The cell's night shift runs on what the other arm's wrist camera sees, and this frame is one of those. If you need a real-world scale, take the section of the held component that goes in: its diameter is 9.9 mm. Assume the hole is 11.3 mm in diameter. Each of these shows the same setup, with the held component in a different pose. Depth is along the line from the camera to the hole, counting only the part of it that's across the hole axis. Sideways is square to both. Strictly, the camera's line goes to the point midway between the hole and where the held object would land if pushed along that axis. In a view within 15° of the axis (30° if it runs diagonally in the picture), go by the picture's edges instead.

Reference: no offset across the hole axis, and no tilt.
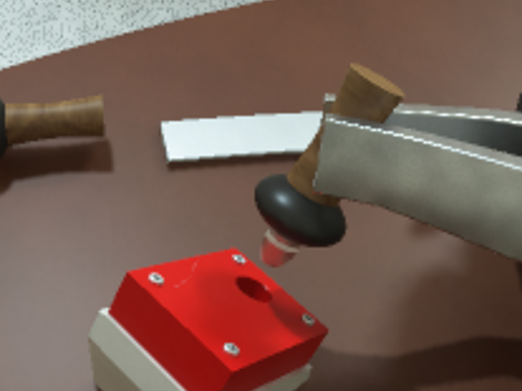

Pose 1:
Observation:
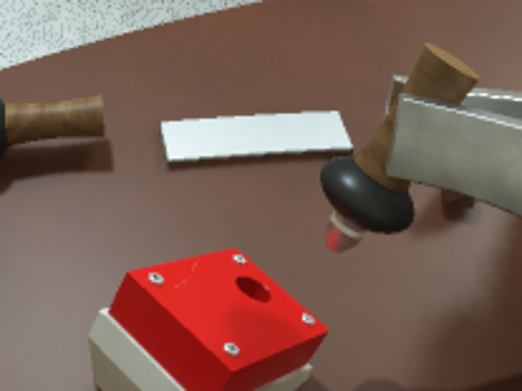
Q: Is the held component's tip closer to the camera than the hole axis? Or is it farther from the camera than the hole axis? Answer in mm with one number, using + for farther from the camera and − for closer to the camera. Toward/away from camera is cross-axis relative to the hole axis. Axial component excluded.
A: -2
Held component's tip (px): (333, 247)

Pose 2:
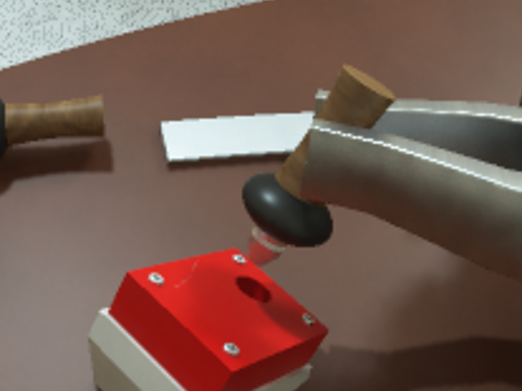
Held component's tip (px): (255, 260)

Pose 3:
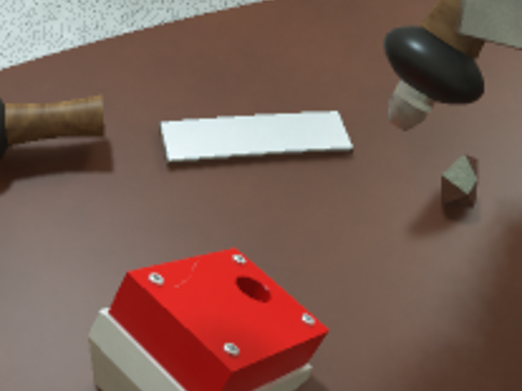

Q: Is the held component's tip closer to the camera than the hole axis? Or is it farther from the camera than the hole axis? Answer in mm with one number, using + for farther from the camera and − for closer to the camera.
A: -5
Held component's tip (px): (397, 125)

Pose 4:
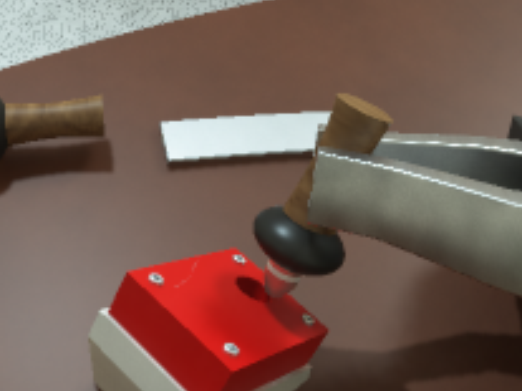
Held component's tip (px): (273, 292)
